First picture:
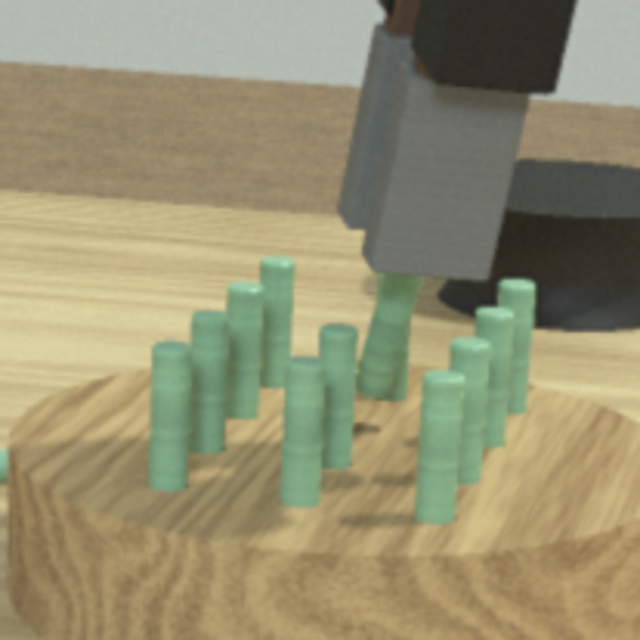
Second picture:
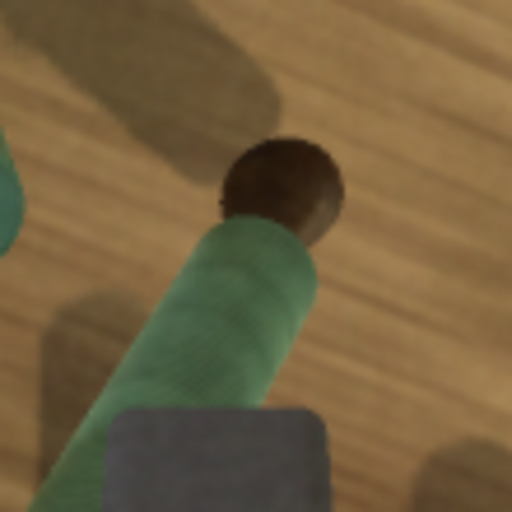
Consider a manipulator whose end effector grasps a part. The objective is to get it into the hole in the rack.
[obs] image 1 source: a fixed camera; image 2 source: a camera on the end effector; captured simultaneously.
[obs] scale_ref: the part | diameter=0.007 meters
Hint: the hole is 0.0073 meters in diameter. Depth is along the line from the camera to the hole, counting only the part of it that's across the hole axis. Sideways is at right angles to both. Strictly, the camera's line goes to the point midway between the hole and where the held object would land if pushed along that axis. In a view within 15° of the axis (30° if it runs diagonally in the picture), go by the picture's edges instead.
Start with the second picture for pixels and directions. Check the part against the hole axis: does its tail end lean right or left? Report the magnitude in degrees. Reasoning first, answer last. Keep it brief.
Tip at (256, 273)
10 mm back along its center line: (204, 361)
If it were straight, that would be at (298, 353)
The difference has a component of 86.2 px left
At about 20.09 px/mm, that's 86.2 / 20.09 = 4.3 mm
Its tail end leans asin(4.3 / 10) = 25° that way, so its tip points right
So: left, 25°
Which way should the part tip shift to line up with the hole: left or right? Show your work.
Tip at (256, 273), hole at (282, 197)
Gap along the axis ≈ 9.2 mm
Pushed straight in, it lands at (221, 208)
Its miss has a component of 58.2 px left
Scale that way ≈ 17.61 px/mm
Offset = 58.2 / 17.61 = 3.3 mm
So: right
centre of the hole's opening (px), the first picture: (361, 428)
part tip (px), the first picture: (371, 386)
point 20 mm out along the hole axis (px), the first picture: (367, 326)
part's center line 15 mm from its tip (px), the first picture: (388, 326)
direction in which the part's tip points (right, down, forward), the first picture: [-0.18, 0.70, 0.69]
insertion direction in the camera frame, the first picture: [-0.04, 0.95, 0.32]
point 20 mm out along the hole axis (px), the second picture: (371, 346)
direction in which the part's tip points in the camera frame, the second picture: [0.26, -0.31, 0.91]
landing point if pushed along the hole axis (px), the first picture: (368, 433)
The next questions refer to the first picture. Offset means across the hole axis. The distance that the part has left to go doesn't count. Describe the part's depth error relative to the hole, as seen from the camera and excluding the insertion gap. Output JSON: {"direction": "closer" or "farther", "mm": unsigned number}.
{"direction": "closer", "mm": 3.3}
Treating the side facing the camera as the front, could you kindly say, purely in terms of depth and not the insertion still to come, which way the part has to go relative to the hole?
Toward the back
